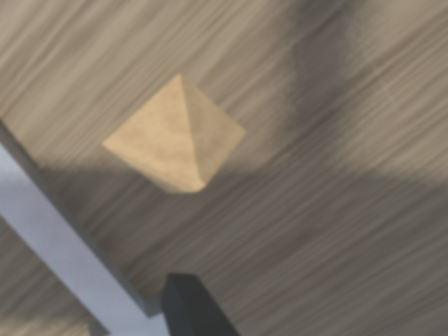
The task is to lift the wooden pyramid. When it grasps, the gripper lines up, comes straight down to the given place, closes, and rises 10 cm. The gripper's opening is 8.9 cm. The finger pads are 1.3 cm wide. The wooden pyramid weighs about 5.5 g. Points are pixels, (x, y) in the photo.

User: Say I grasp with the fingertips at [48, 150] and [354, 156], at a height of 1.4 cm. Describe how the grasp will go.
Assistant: It slips out of the fingers as they lift.
